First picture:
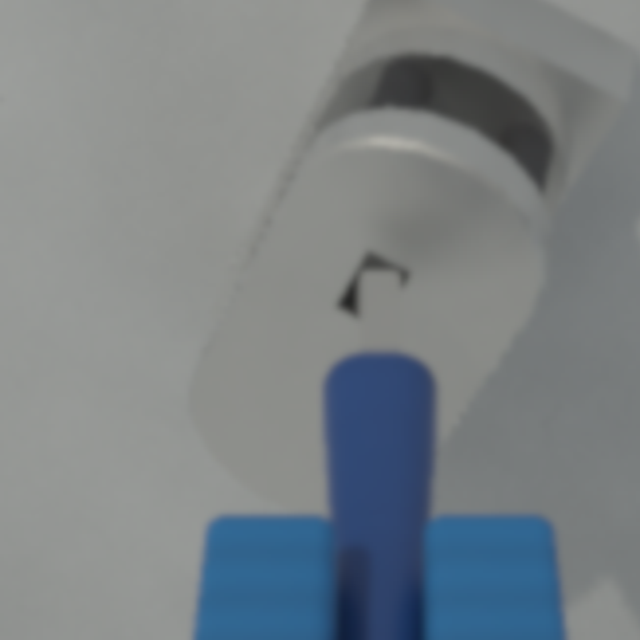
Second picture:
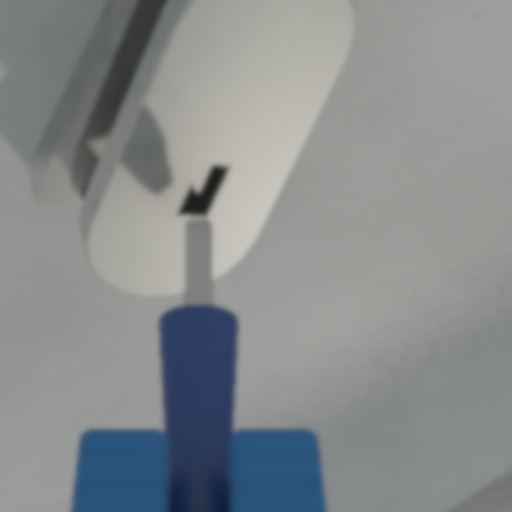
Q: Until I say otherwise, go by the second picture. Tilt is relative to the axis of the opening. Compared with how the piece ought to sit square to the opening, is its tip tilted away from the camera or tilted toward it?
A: Toward it

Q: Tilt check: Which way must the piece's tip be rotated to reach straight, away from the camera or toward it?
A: The tip must be rotated 4° away from the camera.

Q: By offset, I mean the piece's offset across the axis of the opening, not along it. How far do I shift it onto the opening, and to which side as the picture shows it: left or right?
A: 2 mm to the right

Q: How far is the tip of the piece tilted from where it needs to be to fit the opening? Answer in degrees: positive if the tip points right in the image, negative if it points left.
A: +17°

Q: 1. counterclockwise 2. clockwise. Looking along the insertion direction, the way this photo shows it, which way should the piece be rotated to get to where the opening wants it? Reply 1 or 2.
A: 2

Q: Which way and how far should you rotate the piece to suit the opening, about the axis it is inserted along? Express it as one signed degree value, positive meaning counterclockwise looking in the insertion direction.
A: -23°

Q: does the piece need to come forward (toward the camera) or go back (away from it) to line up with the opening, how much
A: forward, 2 mm

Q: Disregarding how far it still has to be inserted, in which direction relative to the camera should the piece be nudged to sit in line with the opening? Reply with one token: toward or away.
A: toward
